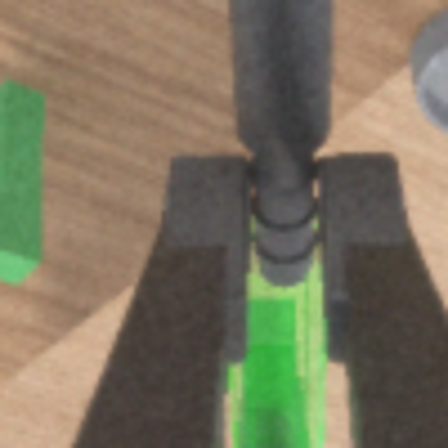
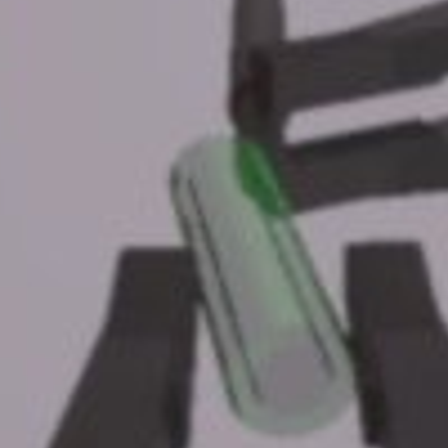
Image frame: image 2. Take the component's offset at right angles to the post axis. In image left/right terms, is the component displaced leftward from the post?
Yes
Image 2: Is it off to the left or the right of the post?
left
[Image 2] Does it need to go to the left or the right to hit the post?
right
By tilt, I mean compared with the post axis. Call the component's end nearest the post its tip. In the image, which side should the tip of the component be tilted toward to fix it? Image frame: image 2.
Right
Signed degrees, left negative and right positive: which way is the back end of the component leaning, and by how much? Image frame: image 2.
+10°
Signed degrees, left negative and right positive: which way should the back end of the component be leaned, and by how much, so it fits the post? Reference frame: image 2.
-10°
